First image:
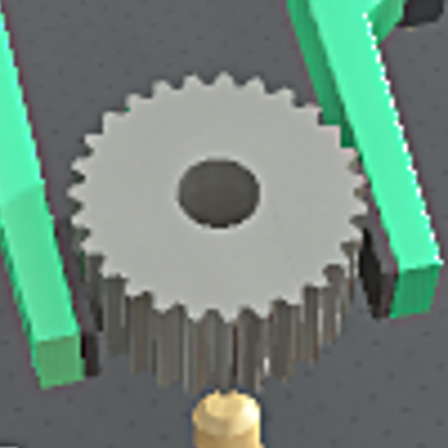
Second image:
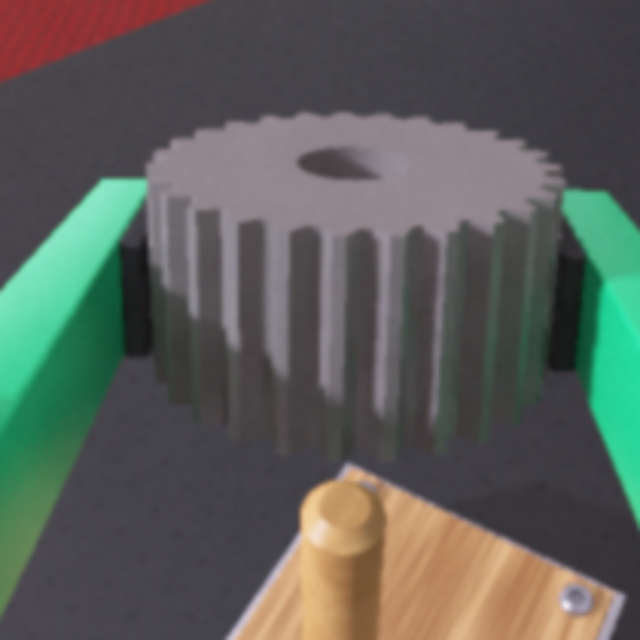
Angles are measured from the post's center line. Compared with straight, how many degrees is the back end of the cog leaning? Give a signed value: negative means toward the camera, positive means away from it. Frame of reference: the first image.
-20°

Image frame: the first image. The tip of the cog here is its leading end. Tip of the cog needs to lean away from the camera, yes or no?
No

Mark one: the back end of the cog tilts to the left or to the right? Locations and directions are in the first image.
right
